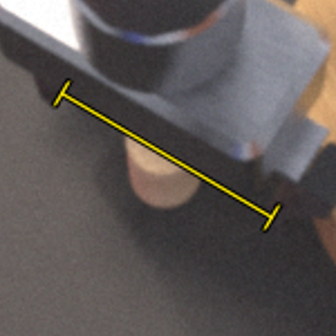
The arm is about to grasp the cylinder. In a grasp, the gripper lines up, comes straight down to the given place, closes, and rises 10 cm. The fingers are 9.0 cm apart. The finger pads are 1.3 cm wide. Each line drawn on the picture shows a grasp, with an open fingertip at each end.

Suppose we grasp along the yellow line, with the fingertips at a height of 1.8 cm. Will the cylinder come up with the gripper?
Yes.
